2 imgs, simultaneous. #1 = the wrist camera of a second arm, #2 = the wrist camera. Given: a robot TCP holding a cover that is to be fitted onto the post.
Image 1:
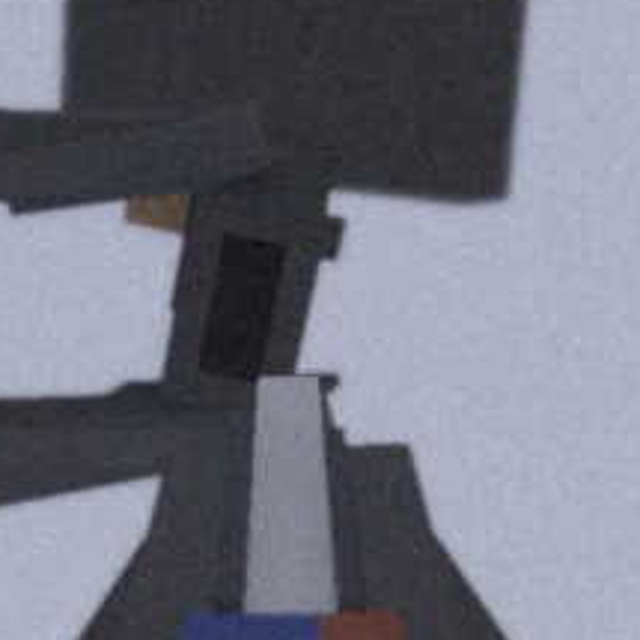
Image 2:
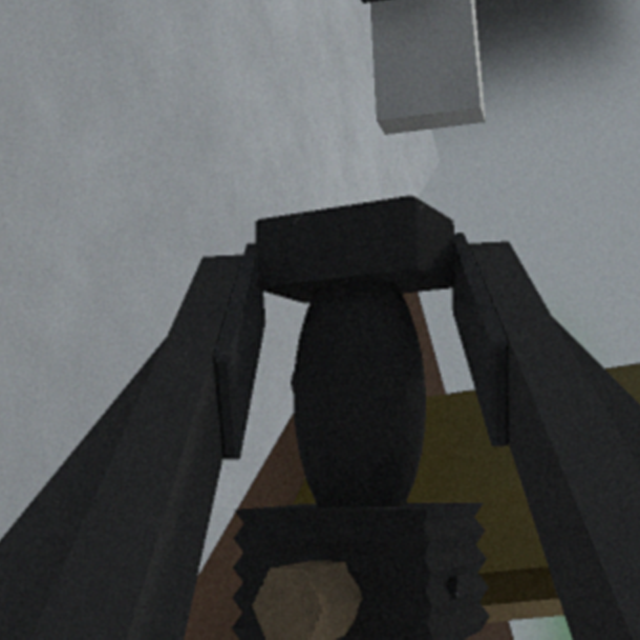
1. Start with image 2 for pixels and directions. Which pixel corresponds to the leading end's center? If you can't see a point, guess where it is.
[355, 219]
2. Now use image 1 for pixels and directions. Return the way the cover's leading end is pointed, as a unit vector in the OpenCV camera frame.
[-0.02, 0.30, -0.95]
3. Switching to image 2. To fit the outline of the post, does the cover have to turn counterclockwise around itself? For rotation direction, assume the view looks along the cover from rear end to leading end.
No
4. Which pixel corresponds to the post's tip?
[431, 121]
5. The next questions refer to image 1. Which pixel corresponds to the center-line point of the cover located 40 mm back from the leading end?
[253, 225]
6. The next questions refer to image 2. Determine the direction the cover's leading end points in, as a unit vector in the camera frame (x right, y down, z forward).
[-0.02, -0.95, 0.31]
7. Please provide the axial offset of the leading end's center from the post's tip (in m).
0.0139 m
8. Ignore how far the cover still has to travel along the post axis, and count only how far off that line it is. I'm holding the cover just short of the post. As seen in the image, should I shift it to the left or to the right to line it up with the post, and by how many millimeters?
To the right, 10.7 mm
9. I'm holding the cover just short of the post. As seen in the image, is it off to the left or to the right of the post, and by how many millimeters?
To the left, 10.7 mm
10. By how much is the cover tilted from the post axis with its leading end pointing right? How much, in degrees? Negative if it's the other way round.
1
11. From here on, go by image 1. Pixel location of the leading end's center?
[242, 309]
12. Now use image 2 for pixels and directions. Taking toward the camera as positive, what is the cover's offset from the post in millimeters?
2.8 mm
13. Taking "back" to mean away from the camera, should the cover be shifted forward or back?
back
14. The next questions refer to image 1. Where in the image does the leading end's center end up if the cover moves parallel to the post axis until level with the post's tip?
[237, 346]
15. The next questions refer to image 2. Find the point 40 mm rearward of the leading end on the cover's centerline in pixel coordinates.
[362, 557]
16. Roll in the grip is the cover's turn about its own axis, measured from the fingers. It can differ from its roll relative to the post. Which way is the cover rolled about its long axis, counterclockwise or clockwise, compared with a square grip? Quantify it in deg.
Counterclockwise, 26°
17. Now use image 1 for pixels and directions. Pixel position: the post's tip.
[289, 446]
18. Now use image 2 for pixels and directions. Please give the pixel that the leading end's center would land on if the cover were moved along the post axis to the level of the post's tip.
[350, 118]
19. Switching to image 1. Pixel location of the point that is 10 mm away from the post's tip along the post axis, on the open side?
[288, 413]
